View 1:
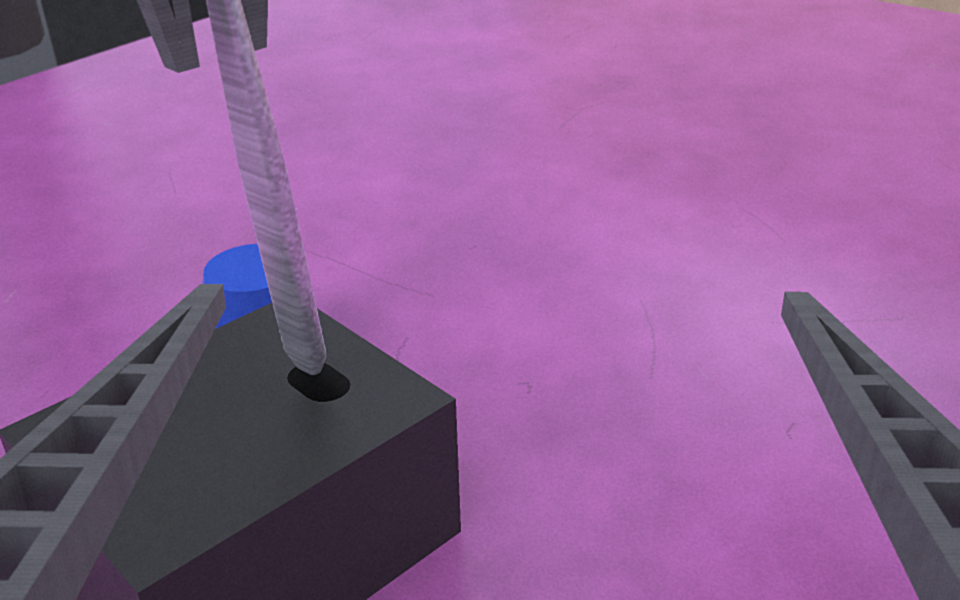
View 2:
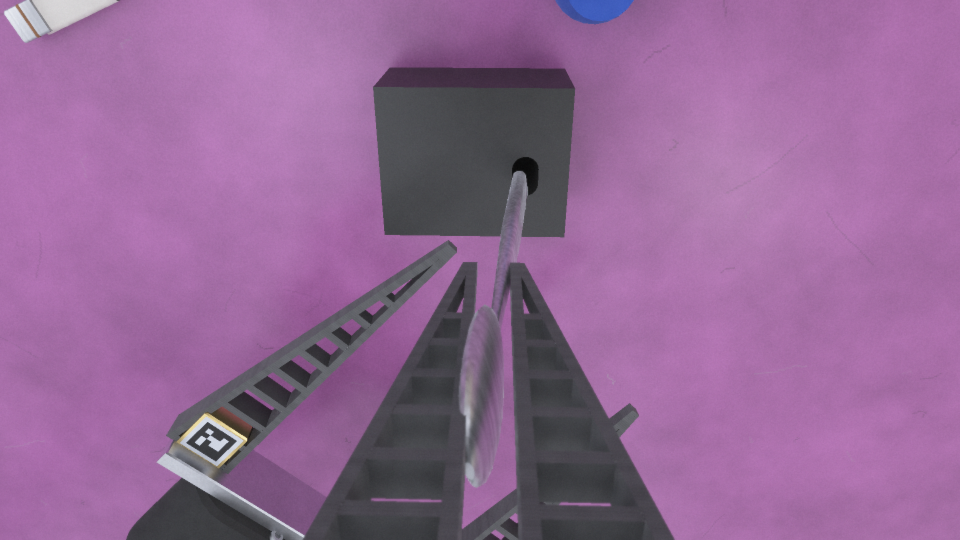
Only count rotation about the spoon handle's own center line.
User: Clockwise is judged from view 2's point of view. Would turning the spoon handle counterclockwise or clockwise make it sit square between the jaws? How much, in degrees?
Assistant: Clockwise, 9°

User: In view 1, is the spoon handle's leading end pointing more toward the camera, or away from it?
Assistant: Away

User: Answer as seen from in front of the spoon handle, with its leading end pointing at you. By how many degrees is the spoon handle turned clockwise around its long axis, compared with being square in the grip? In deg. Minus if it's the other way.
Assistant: 9
